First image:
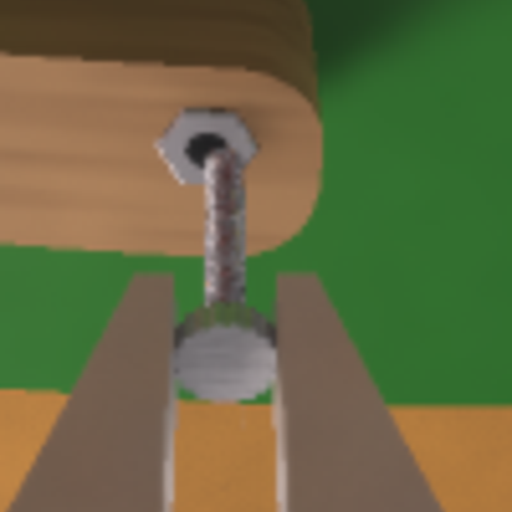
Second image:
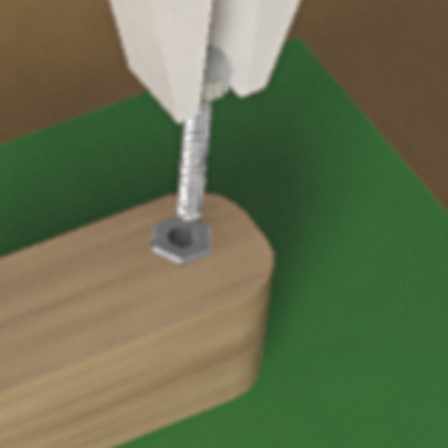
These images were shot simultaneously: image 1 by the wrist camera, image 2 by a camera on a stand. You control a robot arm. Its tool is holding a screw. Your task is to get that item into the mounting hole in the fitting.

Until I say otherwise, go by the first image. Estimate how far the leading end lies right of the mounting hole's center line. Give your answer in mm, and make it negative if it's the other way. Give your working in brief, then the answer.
Leading end at [225, 161], mounting hole at [207, 150]
Gap along the axis ≈ 3.8 mm
Pushed straight in, it lands at [225, 141]
Its miss has a component of 18.0 px right
Scale that way ≈ 9.15 px/mm
Offset = 18.0 / 9.15 = 2.0 mm
So: +2.0

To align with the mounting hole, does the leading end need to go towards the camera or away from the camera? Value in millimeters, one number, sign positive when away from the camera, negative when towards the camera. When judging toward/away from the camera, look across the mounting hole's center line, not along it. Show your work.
The first image: leading end at [225, 161], mounting hole at [207, 150]
The second image: leading end at [189, 212], mounting hole at [181, 236]
Let g be the gap along the axis, d the offset away from the first image's camera, and s the offset to the right in the first image
s ≈ 2.0 mm
In the first image it looks 1.1 mm out along the axis: 0.55 g + 0.83 d - 0.01 s = 1.1
In the second image it looks 4.1 mm out along the axis: 0.69 g - 0.59 d + 0.42 s = 4.1
Solving: g = 3.8 mm, d = -1.1 mm
So: +1.1

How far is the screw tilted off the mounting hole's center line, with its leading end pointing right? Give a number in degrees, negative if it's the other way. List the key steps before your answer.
Leading end at [225, 161]
30 mm back along its center line: [225, 341]
If it were straight, that would be at [225, 341]
The difference has a component of 0.0 px right
At about 11.04 px/mm, that's 0.0 / 11.04 = 0.0 mm
Its back end leans asin(0.0 / 30) = 0° that way
So: 0
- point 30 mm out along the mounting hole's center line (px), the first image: [204, 324]
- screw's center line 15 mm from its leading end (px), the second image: [194, 148]
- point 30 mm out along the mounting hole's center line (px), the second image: [192, 106]
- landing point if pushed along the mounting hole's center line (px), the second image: [188, 228]

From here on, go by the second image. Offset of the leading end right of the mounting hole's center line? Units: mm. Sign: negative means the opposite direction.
+0.9

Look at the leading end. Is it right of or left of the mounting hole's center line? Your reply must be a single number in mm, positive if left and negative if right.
-0.9
